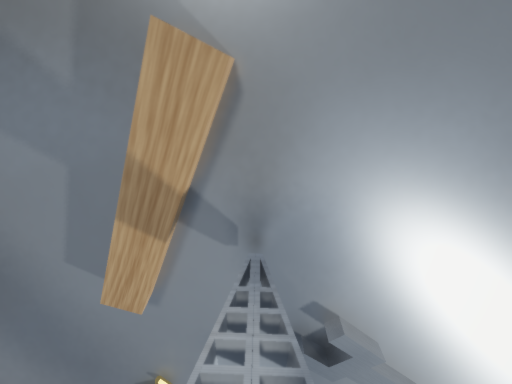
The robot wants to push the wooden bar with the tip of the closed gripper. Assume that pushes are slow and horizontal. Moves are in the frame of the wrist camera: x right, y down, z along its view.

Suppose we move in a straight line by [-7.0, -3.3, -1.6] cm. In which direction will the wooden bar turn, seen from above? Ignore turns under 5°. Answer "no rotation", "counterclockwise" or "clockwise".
clockwise

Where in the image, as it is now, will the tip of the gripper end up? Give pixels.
[108, 205]

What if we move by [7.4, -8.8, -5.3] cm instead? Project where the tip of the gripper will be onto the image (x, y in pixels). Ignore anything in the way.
[493, 36]

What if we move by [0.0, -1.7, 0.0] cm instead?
[255, 233]

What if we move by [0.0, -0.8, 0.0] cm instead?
[255, 247]
